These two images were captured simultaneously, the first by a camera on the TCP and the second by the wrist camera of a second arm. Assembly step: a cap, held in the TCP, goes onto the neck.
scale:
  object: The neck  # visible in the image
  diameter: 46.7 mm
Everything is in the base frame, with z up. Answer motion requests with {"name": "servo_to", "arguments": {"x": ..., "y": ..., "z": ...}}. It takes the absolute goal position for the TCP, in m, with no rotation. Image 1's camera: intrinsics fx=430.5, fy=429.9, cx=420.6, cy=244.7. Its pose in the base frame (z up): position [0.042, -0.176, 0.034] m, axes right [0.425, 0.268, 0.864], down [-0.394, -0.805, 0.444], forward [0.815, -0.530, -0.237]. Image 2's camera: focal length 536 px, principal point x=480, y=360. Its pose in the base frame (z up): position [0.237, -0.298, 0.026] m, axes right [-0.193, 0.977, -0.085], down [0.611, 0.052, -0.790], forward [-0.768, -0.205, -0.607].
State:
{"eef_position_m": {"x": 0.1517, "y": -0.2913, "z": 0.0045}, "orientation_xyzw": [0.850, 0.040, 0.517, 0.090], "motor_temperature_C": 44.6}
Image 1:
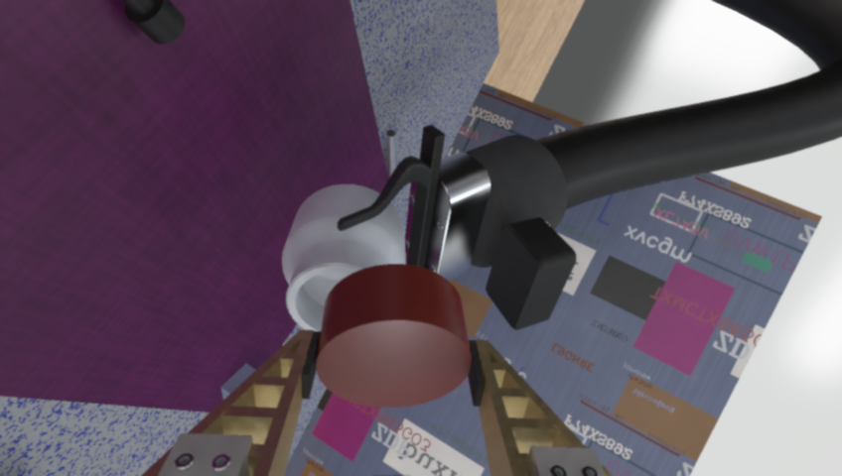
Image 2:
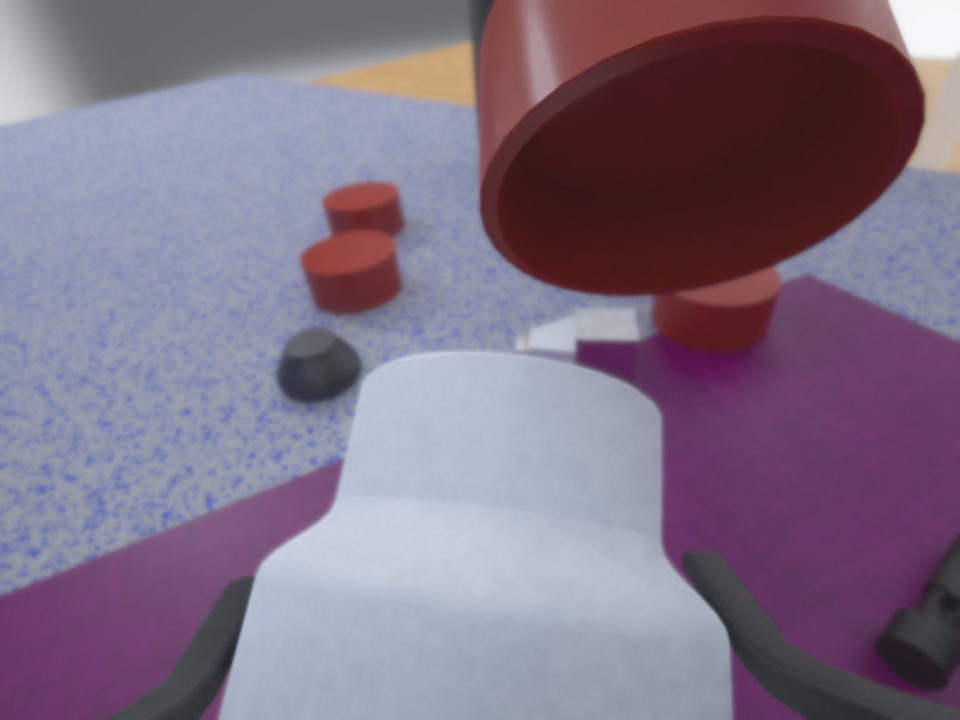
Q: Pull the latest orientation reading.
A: [0.850, 0.040, 0.517, 0.090]
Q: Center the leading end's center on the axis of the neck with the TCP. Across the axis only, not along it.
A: {"name": "servo_to", "arguments": {"x": 0.1418, "y": -0.3141, "z": -0.0132}}
